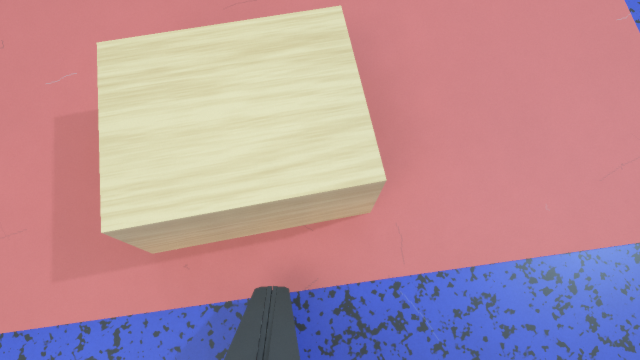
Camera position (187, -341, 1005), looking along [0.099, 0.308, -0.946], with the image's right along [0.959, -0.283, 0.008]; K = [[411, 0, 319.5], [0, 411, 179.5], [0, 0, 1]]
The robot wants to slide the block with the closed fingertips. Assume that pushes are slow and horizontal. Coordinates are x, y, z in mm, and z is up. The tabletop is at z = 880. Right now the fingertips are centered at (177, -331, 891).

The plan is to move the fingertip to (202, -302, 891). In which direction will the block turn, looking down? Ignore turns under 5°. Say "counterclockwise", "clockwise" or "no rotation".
counterclockwise

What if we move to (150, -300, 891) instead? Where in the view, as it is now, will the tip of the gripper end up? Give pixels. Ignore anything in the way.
(153, 211)

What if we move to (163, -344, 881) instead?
(238, 355)

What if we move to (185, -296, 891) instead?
(266, 166)

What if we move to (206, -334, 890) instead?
(376, 274)
